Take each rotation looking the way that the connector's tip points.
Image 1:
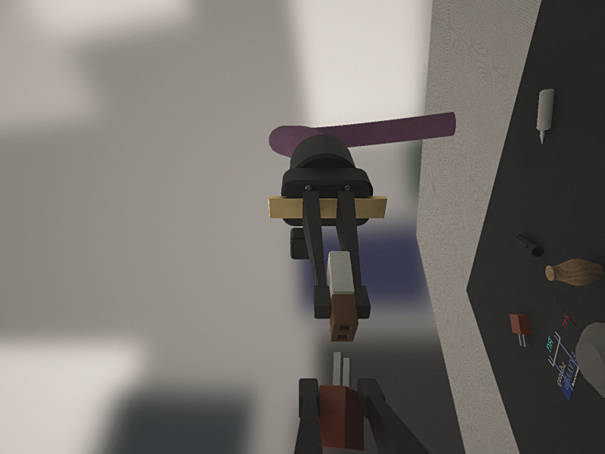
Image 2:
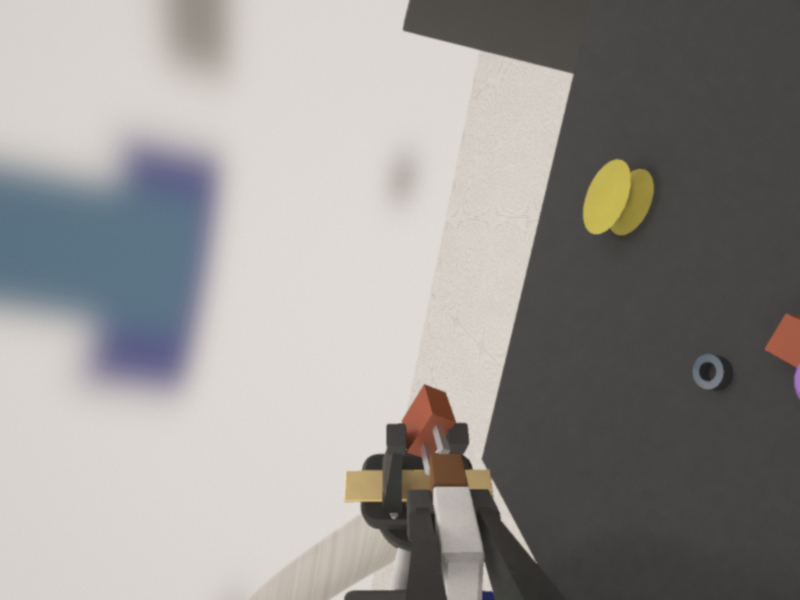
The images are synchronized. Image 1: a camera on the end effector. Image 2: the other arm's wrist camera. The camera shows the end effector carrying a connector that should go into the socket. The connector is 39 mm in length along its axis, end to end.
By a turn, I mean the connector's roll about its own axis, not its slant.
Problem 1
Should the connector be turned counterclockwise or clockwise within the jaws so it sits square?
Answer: Clockwise

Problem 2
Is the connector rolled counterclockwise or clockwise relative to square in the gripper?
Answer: Counterclockwise
